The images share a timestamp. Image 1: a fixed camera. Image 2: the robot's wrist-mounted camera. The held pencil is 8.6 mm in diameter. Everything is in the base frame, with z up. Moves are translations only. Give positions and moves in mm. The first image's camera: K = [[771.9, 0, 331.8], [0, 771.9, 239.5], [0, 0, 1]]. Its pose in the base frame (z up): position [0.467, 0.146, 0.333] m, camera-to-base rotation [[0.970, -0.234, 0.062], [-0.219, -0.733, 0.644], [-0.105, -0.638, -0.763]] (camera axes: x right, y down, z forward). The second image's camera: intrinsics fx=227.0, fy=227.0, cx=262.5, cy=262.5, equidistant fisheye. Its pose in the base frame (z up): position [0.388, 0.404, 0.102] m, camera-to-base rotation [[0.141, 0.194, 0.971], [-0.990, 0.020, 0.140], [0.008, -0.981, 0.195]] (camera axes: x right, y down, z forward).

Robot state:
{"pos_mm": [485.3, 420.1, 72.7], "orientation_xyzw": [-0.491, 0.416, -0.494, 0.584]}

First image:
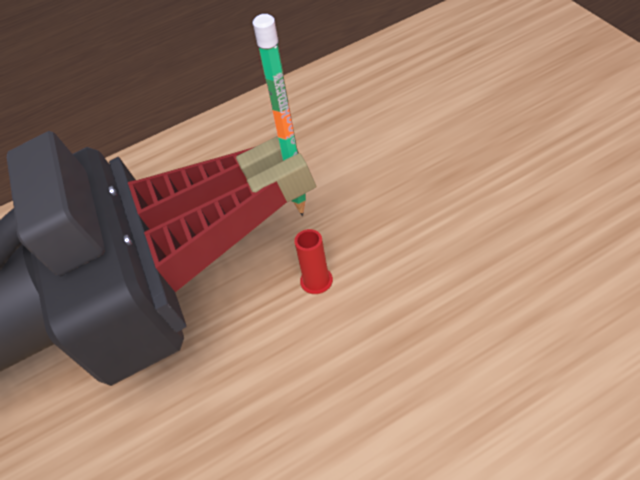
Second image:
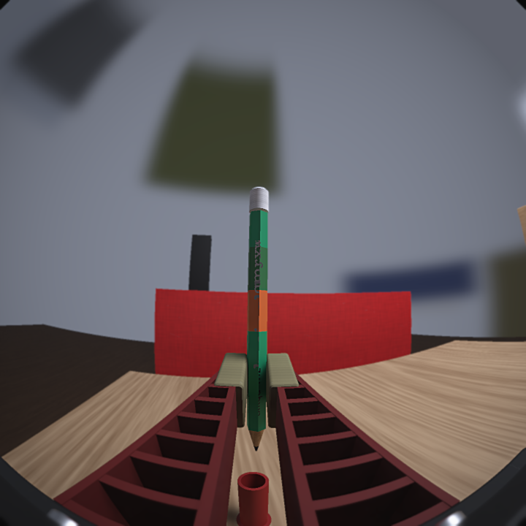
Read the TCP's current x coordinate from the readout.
485.3
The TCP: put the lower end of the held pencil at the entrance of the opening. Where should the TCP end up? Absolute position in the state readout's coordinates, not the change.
[485.9, 421.8, 50.9]
